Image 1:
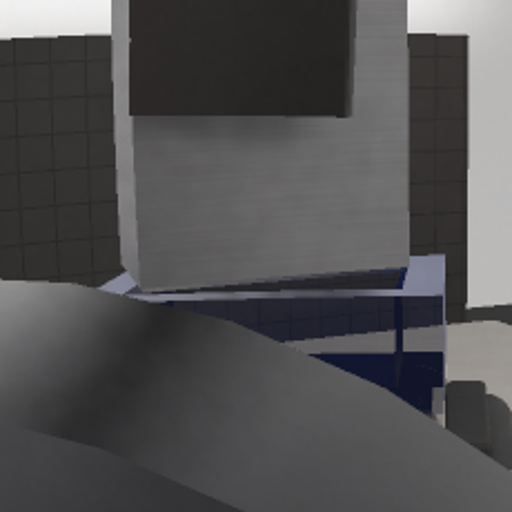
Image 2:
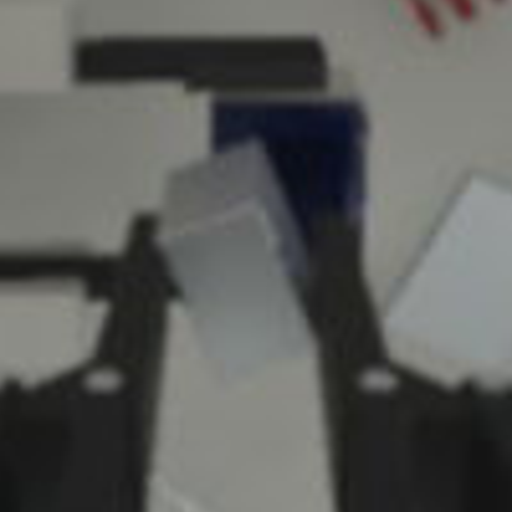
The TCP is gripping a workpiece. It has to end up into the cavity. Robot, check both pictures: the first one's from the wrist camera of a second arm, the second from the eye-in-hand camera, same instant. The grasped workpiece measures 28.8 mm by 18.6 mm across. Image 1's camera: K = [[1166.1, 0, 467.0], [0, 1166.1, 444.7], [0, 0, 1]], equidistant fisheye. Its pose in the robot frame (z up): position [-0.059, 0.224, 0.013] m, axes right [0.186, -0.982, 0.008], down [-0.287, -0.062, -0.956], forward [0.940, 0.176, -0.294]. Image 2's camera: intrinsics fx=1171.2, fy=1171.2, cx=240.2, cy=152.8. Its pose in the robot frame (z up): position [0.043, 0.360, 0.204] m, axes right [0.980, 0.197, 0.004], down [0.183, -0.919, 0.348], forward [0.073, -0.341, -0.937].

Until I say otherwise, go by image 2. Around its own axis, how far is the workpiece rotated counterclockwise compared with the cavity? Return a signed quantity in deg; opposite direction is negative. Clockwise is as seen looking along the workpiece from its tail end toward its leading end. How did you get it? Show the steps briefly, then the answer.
Across its leading end, its midline runs from (199,233) to (283,203)
Matched to the cavity, that would run from (196,218) to (286,218)
So it's rolled about 22° counterclockwise
Answer: 22
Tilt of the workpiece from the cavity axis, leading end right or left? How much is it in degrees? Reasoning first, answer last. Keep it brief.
Leading end at (241,218)
30 mm back along its center line: (239,287)
If it were straight, that would be at (241,286)
The difference has a component of 1.8 px left
At about 5.84 px/mm, that's 1.8 / 5.84 = 0.3 mm
Its tail end leans asin(0.3 / 30) = 1° that way, so its leading end points right
Answer: 1 deg right
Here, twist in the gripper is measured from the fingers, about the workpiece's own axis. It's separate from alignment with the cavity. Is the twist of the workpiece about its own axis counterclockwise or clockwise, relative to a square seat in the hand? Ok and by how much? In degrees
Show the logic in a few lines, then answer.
Across its leading end, its midline runs from (199,233) to (283,203)
Square in the fingers, that would run from (196,218) to (286,218)
So it's rolled about 22° counterclockwise
Answer: 22 deg counterclockwise
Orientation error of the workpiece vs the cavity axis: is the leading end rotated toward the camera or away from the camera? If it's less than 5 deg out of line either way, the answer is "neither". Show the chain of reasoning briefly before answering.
If it were straight, the workpiece would be seen about 23° from end-on
It's seen about 23° from end-on
Its tail end leans 23 - 23 = 0°
Answer: neither
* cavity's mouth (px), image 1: (273,276)
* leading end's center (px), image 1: (259,268)
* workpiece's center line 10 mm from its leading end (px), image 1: (256,179)
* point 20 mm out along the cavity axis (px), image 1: (267,107)
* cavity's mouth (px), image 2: (287,214)
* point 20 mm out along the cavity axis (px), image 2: (291,256)
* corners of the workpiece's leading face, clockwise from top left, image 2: (171,172), (256,140), (308,263), (226,293)
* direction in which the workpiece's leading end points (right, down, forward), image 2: [0.01, -0.34, 0.94]
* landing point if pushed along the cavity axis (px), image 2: (241,214)
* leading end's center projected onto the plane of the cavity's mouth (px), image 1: (259,289)
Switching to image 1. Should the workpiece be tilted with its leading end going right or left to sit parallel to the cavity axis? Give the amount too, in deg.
0 deg
